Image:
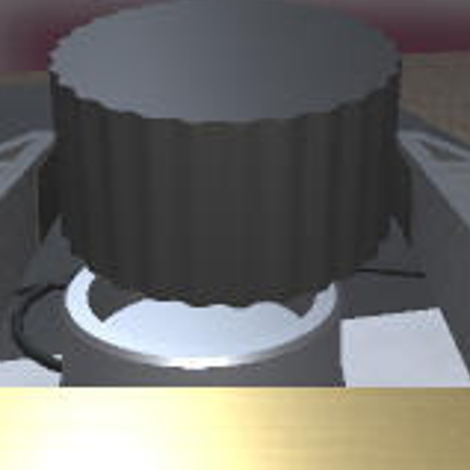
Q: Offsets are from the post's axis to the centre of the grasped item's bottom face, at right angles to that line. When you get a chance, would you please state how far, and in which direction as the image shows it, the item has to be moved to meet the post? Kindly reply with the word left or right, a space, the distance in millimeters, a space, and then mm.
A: left 4 mm

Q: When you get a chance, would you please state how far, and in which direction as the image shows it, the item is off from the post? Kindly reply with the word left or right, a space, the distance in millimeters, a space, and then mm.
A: right 4 mm

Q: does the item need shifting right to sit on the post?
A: no

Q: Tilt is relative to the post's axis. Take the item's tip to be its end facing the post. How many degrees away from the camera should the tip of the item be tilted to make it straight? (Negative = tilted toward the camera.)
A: -10.5°

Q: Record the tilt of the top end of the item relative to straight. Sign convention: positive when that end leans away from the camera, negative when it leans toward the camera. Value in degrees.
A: -10.5°

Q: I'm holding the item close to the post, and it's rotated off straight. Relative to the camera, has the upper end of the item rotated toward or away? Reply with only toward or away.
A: toward

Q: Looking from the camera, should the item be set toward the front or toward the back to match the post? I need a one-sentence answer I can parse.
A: It should be set toward the back.

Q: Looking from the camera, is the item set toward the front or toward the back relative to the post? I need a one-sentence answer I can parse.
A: It is set toward the front.
